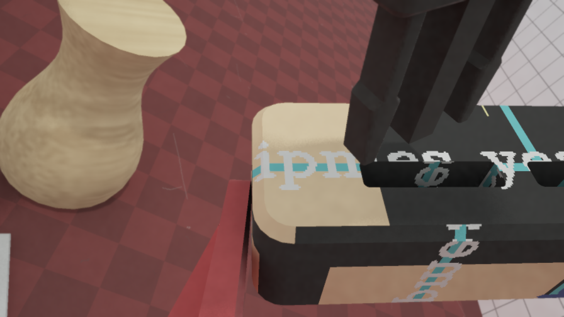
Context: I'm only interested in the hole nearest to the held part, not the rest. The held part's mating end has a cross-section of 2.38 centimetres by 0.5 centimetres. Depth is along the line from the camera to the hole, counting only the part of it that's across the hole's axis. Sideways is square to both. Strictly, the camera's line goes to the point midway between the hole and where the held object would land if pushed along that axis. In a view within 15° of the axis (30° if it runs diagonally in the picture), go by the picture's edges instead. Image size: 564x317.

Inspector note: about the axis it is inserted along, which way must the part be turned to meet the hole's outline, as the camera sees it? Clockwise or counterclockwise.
clockwise
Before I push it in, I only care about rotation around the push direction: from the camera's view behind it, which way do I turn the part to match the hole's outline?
Clockwise
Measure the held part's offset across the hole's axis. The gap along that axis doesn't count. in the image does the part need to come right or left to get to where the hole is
right
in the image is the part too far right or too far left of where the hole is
too far left
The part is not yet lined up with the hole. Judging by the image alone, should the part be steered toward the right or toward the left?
Toward the right
